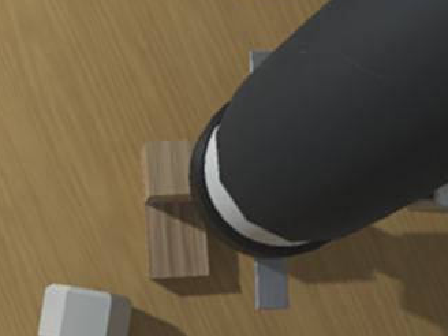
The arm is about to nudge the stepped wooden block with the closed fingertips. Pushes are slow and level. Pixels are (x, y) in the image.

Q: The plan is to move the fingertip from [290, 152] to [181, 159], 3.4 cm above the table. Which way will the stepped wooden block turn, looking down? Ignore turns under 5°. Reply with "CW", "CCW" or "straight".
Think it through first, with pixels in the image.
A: In the image, it goes mostly left.
The center of mass is at [174, 189].
The push's line passes above the center of mass.
Pushing left, above the center of mass, turns it counterclockwise.
Answer: CCW
